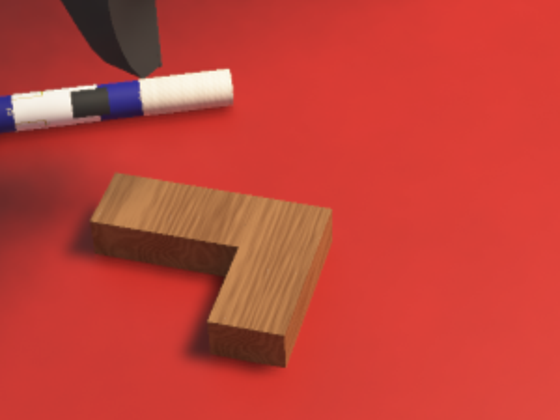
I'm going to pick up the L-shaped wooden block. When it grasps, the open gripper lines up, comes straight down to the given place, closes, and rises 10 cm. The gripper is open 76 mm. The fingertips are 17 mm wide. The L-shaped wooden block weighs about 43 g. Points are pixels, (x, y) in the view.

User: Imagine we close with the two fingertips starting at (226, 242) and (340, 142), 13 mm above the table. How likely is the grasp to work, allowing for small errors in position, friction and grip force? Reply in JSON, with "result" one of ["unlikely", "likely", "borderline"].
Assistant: {"result": "unlikely"}
